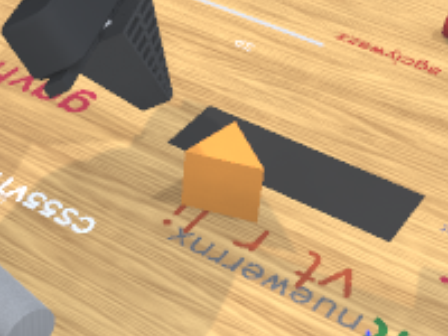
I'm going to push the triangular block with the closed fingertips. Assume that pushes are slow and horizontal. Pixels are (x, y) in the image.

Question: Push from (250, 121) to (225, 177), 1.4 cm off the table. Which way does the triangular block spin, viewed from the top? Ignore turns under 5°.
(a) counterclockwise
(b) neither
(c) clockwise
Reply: a
